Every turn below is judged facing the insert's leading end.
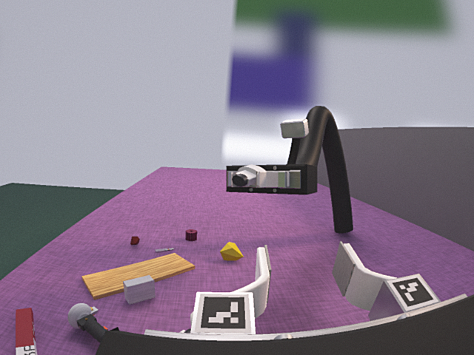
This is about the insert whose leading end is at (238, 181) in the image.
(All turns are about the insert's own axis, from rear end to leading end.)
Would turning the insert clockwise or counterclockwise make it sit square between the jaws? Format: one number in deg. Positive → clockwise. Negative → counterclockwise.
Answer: -24
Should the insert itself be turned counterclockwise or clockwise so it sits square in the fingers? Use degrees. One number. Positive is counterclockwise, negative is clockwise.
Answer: 24
